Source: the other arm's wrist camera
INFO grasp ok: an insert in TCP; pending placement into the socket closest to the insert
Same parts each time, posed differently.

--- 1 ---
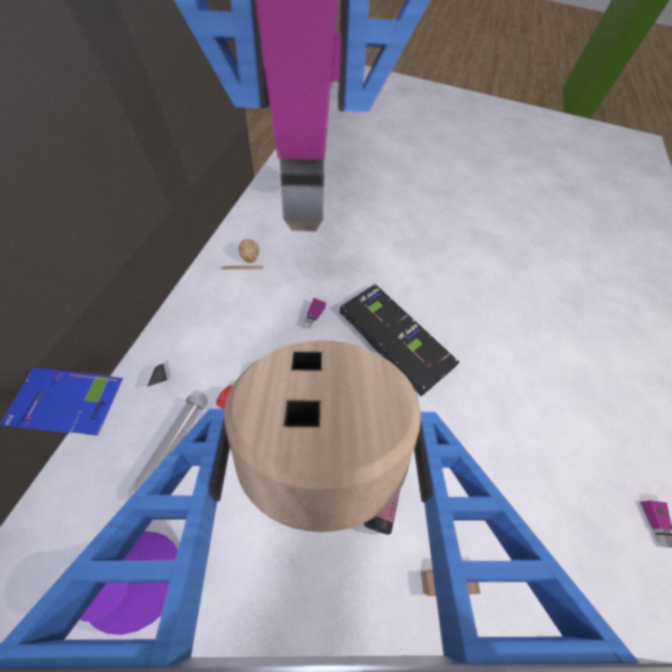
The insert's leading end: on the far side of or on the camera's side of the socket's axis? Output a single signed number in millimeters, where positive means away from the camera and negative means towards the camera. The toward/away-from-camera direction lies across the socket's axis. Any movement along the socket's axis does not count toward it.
0
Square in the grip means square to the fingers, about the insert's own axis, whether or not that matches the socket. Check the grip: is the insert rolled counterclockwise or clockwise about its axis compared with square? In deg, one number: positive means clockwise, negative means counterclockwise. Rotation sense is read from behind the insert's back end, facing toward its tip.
0

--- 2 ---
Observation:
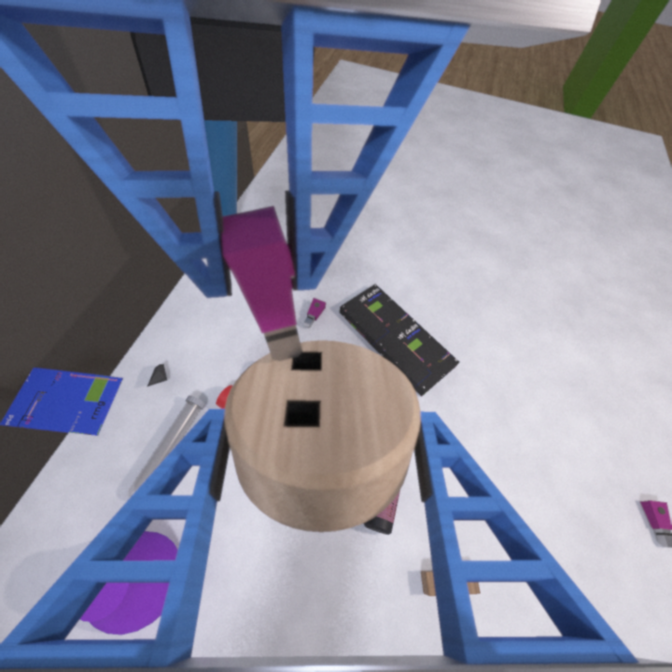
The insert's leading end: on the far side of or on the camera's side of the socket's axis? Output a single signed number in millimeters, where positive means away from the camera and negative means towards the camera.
2
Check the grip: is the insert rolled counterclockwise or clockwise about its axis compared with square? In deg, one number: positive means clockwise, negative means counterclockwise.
-1

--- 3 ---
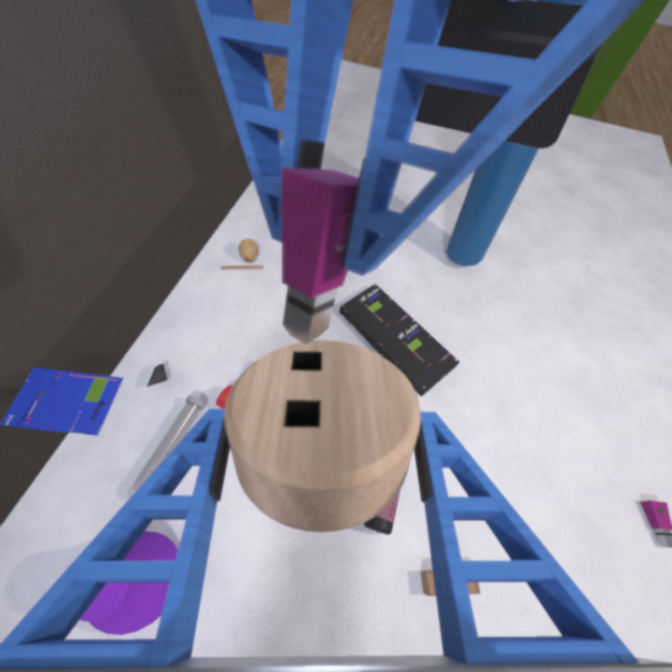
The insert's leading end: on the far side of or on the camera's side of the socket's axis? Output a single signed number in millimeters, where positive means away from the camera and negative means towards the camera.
-5
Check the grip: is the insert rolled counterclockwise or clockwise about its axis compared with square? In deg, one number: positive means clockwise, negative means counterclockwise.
5

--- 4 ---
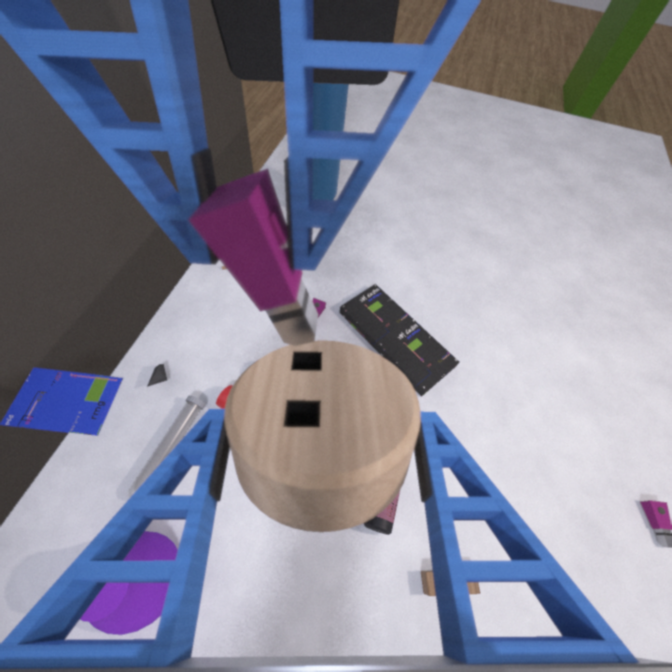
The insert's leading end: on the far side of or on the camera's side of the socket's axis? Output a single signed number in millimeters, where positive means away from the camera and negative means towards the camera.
-4
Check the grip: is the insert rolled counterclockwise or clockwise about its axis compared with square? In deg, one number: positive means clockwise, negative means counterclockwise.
-1

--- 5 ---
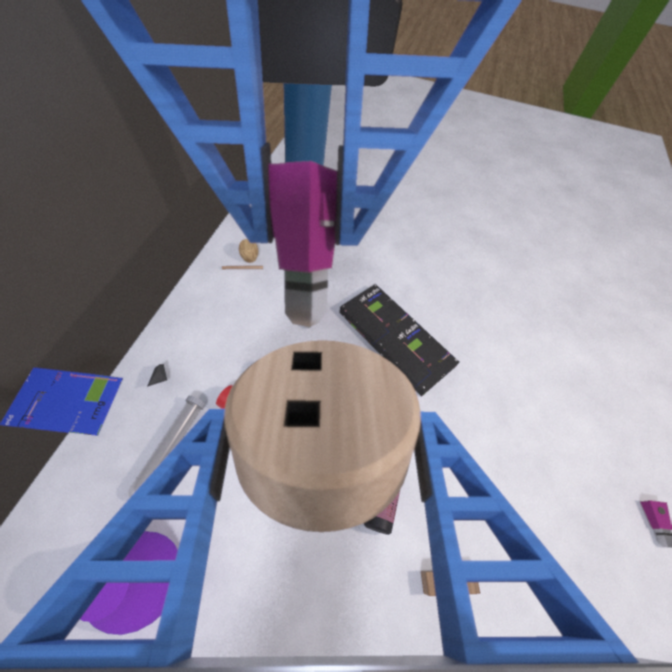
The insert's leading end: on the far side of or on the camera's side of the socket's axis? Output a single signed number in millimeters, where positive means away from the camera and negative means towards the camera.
2
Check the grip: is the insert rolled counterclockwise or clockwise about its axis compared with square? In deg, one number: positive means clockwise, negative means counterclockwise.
28

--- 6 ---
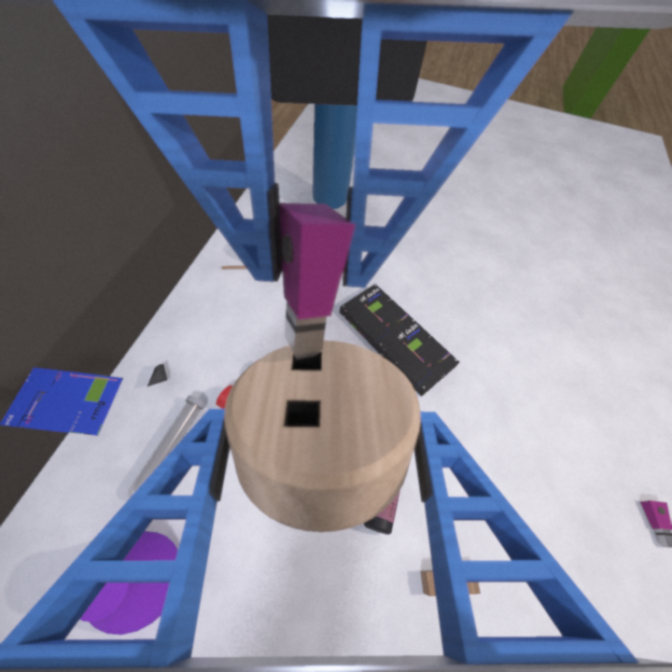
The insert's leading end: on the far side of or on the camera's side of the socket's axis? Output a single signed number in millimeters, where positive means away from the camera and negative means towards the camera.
0
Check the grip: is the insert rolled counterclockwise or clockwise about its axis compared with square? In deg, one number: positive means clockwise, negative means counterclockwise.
-28

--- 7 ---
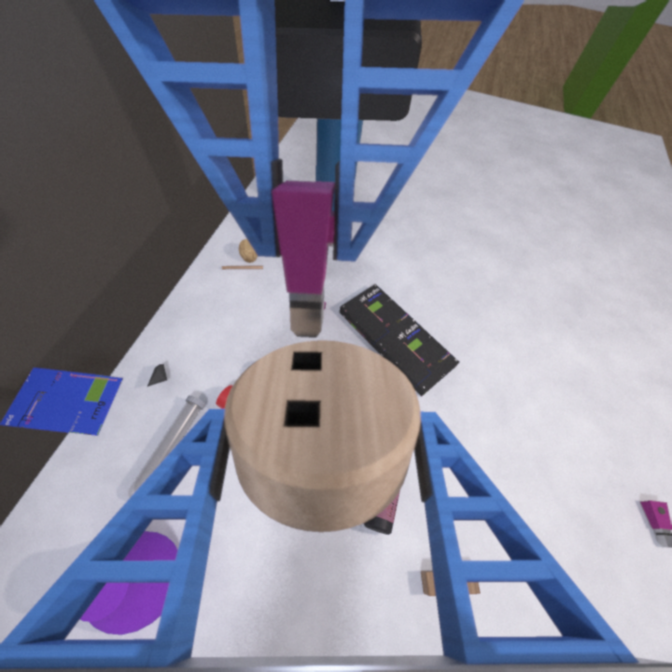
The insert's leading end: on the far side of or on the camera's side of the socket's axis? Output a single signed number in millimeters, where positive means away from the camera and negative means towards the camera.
4
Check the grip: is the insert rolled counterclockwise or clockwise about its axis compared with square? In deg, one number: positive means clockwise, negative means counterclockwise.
-1
